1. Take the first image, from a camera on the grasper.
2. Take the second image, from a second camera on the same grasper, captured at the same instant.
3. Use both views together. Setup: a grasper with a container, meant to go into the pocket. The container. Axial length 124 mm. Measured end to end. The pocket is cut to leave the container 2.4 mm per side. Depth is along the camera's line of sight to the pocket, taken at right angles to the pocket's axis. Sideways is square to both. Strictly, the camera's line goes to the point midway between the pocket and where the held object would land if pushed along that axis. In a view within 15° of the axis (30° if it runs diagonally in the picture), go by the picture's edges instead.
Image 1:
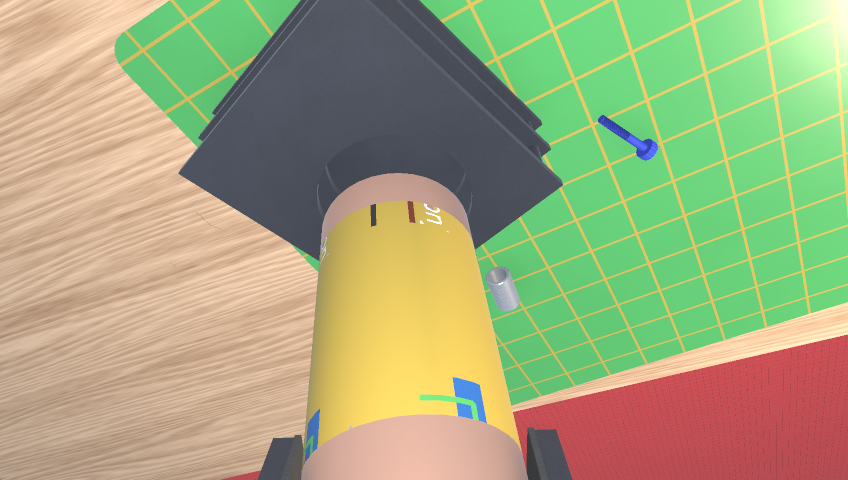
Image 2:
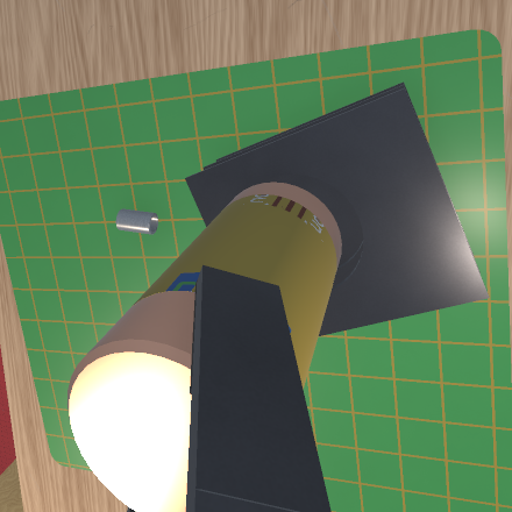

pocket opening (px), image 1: (394, 202)
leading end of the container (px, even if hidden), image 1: (395, 231)
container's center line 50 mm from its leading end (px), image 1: (403, 329)
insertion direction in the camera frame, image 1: [-0.01, -0.66, 0.75]
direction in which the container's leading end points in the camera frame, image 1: [-0.08, -0.65, 0.76]
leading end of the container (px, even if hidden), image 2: (279, 239)
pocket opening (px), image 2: (296, 236)
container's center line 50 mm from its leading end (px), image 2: (248, 293)
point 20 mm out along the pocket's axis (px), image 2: (288, 252)
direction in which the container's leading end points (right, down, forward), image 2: [0.36, -0.29, 0.89]
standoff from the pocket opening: 10.3 mm
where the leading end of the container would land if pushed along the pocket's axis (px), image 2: (284, 231)
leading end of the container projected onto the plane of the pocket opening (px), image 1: (396, 214)

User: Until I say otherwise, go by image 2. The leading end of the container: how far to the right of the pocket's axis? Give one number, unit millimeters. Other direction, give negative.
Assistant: -6.1

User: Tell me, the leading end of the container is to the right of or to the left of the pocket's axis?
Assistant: left

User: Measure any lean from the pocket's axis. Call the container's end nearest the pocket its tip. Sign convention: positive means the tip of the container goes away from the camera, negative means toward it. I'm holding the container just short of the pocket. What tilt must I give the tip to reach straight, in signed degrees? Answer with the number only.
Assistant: 4.0

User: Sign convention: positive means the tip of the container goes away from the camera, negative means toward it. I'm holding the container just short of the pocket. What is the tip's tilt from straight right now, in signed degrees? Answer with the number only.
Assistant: -4.0

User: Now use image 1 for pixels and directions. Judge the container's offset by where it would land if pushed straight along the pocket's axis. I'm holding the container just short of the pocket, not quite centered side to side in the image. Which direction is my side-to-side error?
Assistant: Rightward.
